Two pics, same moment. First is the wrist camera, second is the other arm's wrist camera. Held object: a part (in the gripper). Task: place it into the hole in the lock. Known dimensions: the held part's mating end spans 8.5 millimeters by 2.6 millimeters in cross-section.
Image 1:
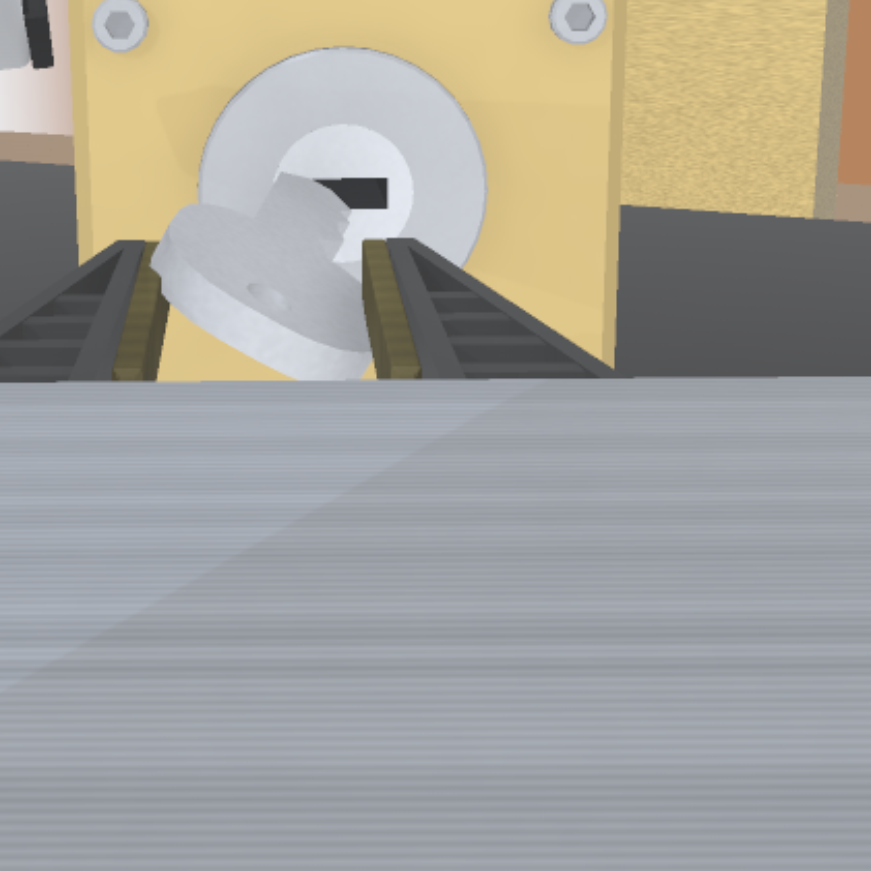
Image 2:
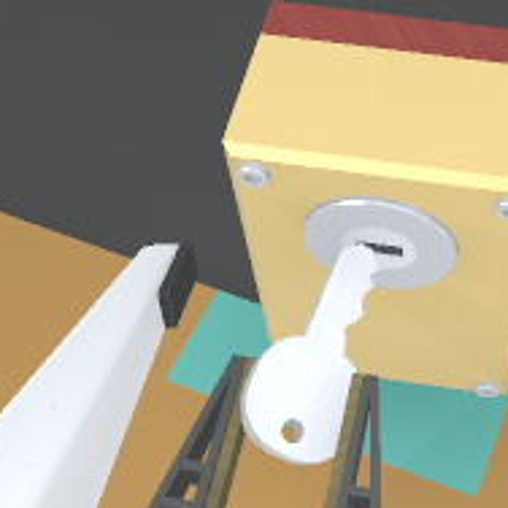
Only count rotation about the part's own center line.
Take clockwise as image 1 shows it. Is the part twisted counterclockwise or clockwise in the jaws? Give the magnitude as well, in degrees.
28 degrees clockwise
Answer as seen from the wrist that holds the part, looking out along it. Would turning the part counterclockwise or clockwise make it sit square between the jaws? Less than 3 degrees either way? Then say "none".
counterclockwise
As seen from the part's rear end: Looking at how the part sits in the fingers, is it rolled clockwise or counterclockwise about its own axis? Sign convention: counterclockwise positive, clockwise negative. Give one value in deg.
-28
